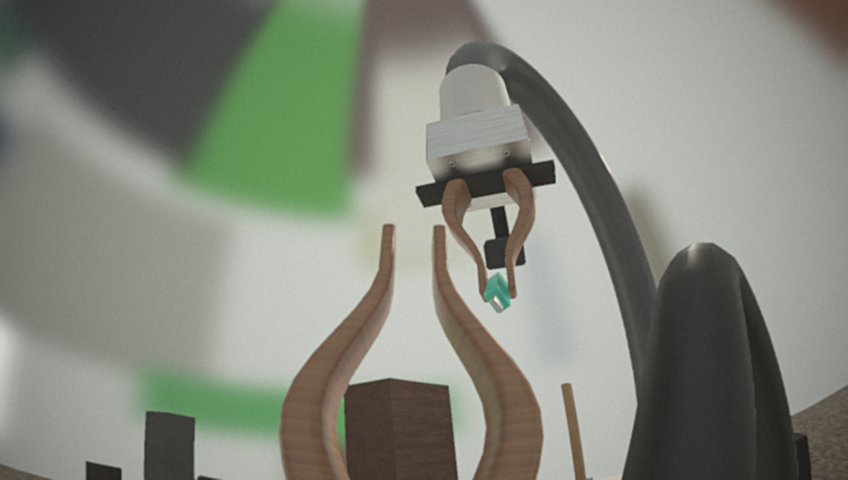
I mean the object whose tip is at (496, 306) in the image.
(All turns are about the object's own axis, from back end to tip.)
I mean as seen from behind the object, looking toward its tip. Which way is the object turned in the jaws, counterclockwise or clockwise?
Clockwise
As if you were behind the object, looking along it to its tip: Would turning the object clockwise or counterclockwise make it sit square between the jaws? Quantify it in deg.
27° counterclockwise
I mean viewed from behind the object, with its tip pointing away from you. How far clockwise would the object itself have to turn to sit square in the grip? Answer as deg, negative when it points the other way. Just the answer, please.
-27
